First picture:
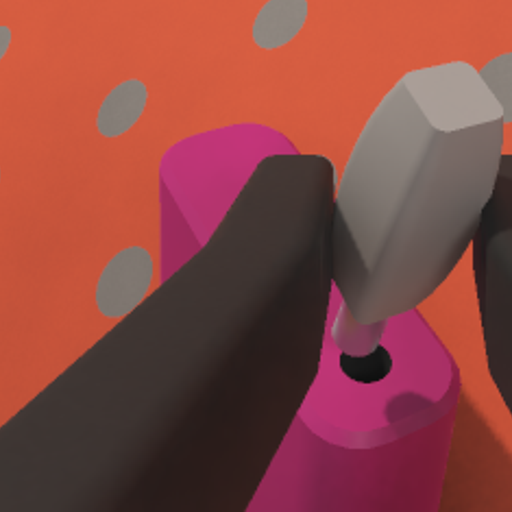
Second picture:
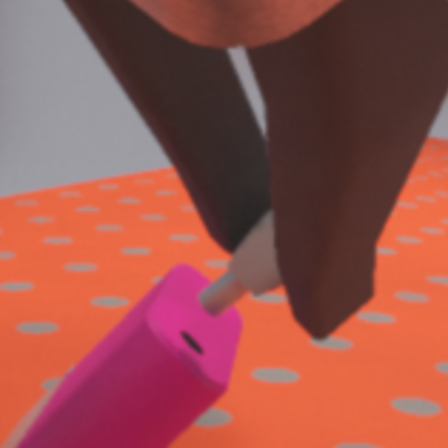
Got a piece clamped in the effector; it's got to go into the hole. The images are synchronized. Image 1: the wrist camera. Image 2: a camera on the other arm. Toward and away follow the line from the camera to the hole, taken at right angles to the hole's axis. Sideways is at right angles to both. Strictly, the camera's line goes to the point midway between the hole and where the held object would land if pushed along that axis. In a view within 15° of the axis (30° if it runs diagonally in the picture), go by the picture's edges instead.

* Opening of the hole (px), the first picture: (365, 361)
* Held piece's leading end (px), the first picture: (355, 335)
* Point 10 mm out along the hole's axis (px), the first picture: (373, 299)
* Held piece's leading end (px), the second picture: (208, 305)
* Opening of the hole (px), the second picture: (192, 342)
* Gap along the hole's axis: 7.5 mm
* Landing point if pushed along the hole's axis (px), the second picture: (179, 334)
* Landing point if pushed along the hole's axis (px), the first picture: (350, 382)
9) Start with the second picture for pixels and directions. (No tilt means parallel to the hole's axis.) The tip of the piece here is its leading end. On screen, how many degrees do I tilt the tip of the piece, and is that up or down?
4.0°, down
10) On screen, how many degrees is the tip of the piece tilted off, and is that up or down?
4.0°, up
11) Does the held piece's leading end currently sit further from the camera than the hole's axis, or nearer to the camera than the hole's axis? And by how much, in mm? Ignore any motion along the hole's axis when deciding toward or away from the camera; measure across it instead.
2.1 mm nearer
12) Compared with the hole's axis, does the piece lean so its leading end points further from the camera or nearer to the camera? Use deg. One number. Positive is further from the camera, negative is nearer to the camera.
12.5
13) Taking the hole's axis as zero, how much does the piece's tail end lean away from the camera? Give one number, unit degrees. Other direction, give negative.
-12.5
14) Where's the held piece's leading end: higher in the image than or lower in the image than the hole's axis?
Higher
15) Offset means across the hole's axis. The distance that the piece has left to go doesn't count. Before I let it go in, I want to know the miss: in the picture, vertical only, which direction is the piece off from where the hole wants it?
Up
